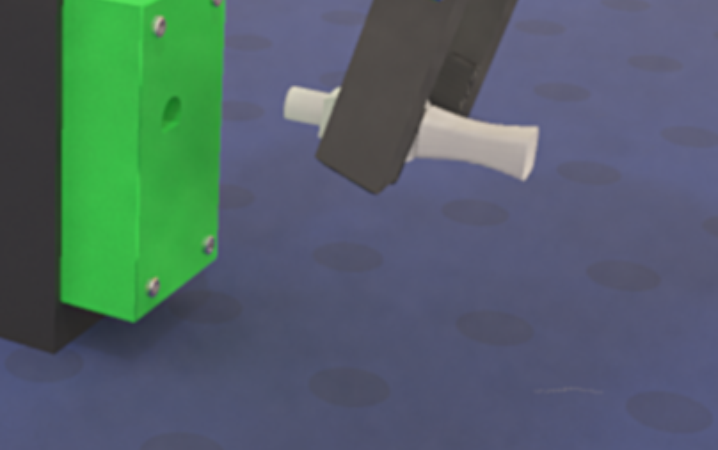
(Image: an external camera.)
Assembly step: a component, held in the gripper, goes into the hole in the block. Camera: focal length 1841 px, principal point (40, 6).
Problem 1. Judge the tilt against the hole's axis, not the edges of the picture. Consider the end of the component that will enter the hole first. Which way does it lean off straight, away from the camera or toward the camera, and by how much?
Toward the camera, 8.5°
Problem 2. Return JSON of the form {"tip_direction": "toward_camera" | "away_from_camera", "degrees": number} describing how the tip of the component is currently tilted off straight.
{"tip_direction": "toward_camera", "degrees": 8.5}
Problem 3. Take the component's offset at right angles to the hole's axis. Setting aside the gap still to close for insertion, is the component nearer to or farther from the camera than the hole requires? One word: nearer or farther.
farther
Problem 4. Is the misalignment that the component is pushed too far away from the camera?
Yes
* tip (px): (289, 104)
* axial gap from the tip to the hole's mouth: 19 mm
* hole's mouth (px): (171, 116)
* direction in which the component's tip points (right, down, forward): [-0.91, -0.17, 0.38]
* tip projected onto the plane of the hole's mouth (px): (202, 86)
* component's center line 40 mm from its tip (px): (492, 145)
